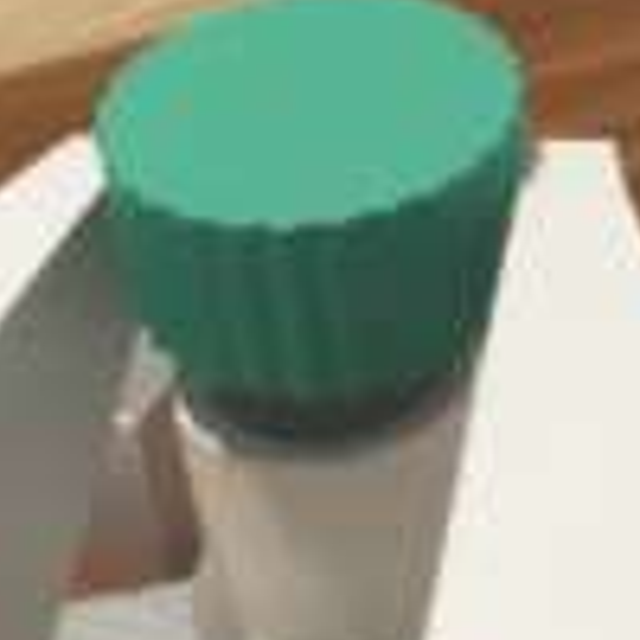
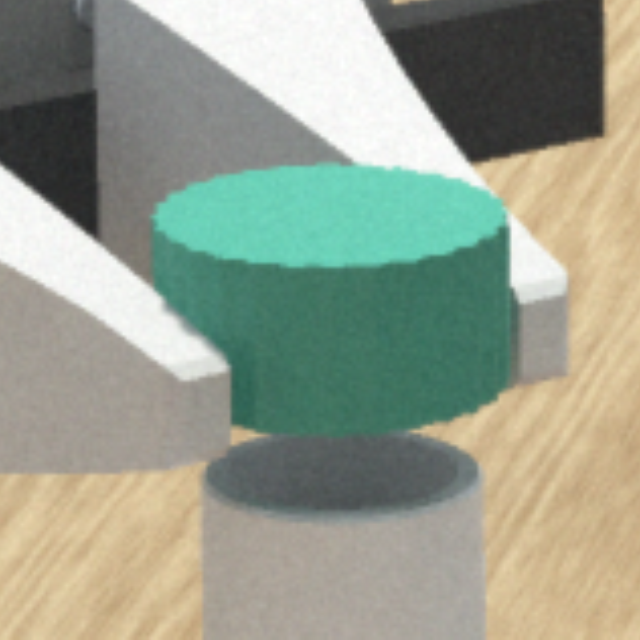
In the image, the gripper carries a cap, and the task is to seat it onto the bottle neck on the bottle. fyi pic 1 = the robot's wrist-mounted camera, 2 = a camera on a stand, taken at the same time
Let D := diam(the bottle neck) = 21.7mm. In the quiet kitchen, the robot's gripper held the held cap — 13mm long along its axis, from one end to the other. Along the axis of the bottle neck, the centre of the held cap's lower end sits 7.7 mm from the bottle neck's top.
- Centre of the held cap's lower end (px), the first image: (332, 257)
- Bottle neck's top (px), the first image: (325, 351)
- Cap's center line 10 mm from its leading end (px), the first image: (314, 134)
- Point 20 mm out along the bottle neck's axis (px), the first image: (289, 111)
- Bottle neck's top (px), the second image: (341, 471)
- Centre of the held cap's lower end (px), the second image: (332, 379)
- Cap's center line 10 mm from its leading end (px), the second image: (330, 252)
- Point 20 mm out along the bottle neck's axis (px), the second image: (338, 217)
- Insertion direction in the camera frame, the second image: [0.02, 0.98, 0.18]
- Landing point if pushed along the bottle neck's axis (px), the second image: (334, 476)
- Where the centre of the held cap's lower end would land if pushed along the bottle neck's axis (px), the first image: (344, 344)
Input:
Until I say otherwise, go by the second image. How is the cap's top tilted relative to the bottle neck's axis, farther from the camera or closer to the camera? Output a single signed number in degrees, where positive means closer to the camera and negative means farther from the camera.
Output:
0
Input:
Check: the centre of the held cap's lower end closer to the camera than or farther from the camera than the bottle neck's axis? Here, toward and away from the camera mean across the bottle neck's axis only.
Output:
Closer
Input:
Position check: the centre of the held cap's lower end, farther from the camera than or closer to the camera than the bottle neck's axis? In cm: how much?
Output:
Closer, 0.13 cm
